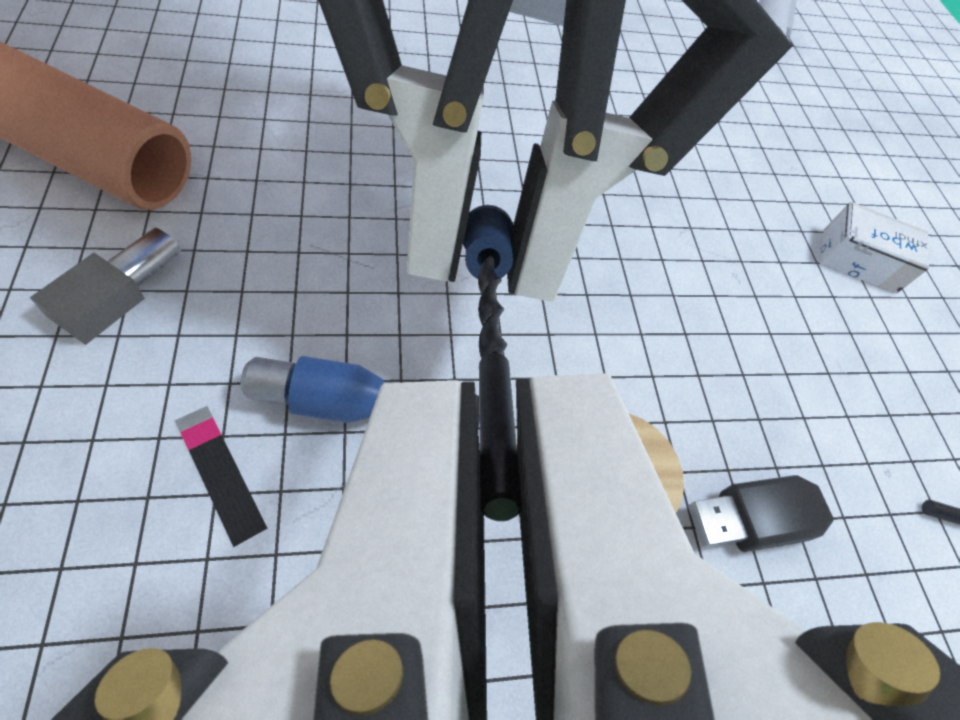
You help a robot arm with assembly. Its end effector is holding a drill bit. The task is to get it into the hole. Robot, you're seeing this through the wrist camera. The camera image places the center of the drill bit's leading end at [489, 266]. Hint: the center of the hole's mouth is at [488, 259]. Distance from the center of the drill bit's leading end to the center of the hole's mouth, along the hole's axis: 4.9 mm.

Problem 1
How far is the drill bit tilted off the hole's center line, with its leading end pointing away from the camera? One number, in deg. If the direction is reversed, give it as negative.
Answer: -6
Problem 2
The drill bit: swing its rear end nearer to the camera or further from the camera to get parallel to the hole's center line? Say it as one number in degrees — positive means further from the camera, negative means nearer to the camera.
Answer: -6
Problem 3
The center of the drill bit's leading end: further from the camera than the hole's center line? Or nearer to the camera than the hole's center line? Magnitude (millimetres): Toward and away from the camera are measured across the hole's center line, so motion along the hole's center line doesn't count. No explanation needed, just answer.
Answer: 0 mm
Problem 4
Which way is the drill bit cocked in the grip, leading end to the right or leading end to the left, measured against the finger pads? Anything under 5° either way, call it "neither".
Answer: neither
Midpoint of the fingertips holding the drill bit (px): [498, 449]
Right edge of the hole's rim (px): [500, 258]
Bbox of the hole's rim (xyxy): [477, 247, 500, 270]
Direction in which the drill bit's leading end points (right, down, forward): [-0.01, -0.55, 0.83]
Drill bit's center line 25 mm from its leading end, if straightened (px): [491, 313]
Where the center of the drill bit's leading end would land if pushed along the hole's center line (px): [488, 259]
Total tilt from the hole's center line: 6°
